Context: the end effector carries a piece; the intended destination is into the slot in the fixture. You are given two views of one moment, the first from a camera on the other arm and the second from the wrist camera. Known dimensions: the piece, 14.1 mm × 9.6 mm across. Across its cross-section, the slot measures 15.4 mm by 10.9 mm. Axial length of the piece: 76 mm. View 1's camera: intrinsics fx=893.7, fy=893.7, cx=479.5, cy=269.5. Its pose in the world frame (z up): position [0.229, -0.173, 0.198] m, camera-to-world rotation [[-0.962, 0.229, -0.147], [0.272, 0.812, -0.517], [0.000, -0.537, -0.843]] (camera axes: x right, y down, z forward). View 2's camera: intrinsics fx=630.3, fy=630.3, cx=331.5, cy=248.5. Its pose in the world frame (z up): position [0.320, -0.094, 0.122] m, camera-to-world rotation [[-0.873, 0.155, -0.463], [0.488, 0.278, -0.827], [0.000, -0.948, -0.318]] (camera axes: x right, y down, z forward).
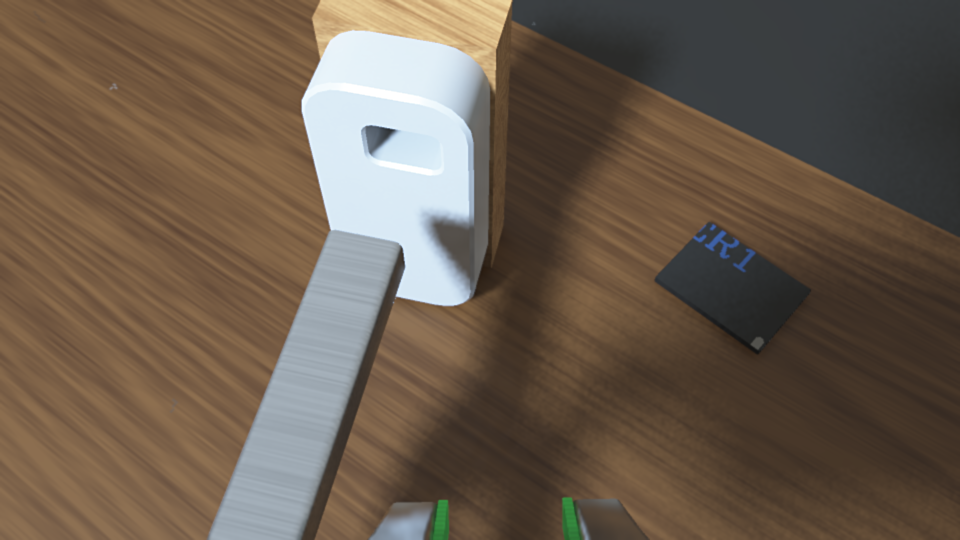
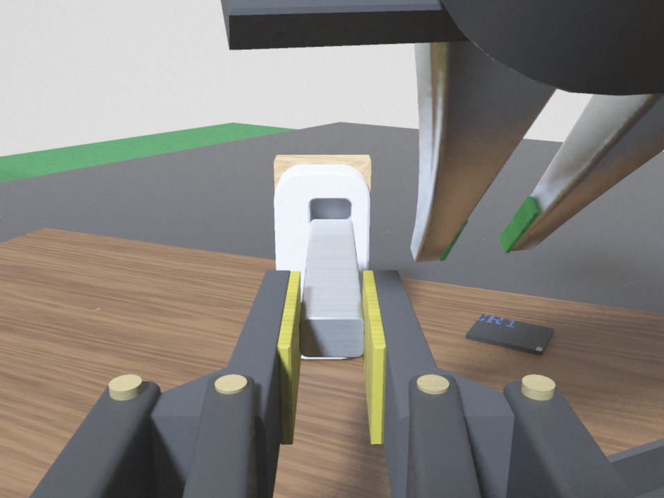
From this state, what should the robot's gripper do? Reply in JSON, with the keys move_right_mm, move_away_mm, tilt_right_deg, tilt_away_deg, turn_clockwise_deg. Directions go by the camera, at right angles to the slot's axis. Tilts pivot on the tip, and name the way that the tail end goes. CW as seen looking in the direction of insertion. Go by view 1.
{"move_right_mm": -0.2, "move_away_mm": 0.4, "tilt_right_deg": 0, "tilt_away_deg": 0, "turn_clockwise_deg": 0}
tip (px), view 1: (368,249)
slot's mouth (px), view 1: (402,150)
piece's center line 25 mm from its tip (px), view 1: (324,368)
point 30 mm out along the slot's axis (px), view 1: (357,274)
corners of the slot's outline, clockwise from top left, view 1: (362,125), (439,139), (441,174), (368,161)
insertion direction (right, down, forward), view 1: [0.23, -0.82, 0.52]
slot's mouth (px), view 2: (330,214)
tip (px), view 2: (331,233)
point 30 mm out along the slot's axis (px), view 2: (330,239)
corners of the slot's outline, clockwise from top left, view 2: (309,199), (351,199), (351,228), (309,228)
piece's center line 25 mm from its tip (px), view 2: (331,258)
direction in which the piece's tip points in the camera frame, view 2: [0.00, -0.32, 0.95]
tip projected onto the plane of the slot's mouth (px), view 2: (331,213)
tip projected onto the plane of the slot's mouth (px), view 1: (404,150)
